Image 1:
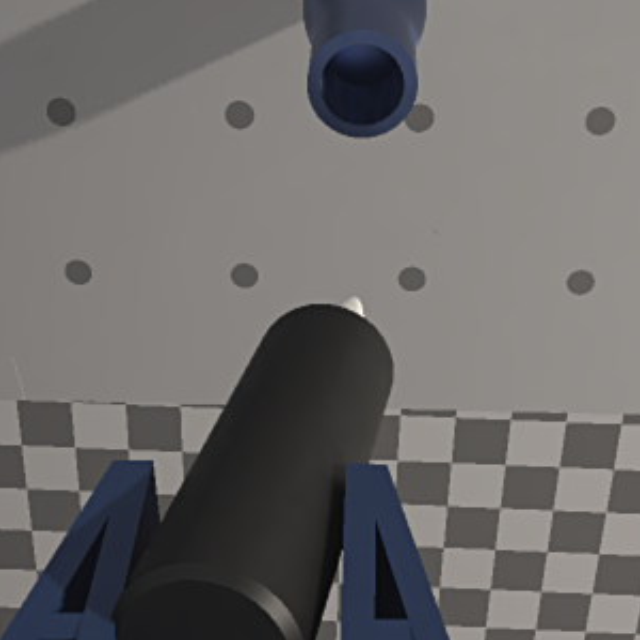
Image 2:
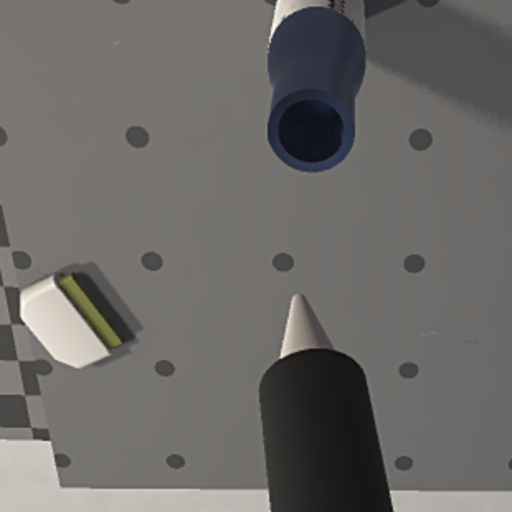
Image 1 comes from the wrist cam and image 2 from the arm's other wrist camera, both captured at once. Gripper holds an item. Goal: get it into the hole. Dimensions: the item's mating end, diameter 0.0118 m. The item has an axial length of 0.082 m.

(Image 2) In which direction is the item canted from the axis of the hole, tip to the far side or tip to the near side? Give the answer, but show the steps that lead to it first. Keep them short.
Tip at (299, 299)
30 mm back along its center line: (318, 425)
If it were straight, that would be at (290, 406)
The difference has a component of 19.2 px to the far side
At about 5.32 px/mm, that's 19.2 / 5.32 = 3.6 mm
Its tail end leans asin(3.6 / 30) = 7° that way, so its tip points to the near side
So: Near side
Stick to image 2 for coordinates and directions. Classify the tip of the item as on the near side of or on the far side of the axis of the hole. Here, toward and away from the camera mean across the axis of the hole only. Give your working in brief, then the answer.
Image 2: tip at (299, 299), hole at (311, 131)
Image 1: tip at (352, 304), hole at (362, 85)
Let g be the gap along the axis, d the offset away from image 2's camera, and s the offset to the right in image 2
s ≈ 0.2 mm
In image 2 it looks 27.7 mm out along the axis: 0.39 g + 0.92 d = 27.7
In image 1 it looks 28.8 mm out along the axis: 0.34 g - 0.94 d - 0.07 s = 28.8
Solving: g = 77.3 mm, d = -2.7 mm
So: Near side
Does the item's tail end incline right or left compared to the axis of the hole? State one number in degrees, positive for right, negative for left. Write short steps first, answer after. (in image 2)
Tip at (299, 299)
30 mm back along its center line: (318, 425)
If it were straight, that would be at (290, 406)
The difference has a component of 29.3 px right
At about 6.76 px/mm, that's 29.3 / 6.76 = 4.3 mm
Its tail end leans asin(4.3 / 30) = 8° that way, so its tip points left
So: 8
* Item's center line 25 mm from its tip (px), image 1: (320, 378)
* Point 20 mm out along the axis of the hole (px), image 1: (360, 126)
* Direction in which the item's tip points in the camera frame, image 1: [0.17, -0.43, 0.89]
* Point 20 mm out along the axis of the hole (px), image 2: (308, 168)
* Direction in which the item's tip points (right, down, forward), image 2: [-0.13, -0.69, 0.71]
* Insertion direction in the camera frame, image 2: [0.00, -0.60, 0.80]
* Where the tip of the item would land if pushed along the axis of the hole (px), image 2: (312, 120)
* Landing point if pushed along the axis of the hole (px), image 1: (359, 99)
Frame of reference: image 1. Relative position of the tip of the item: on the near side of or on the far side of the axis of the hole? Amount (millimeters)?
2.7 mm to the far side
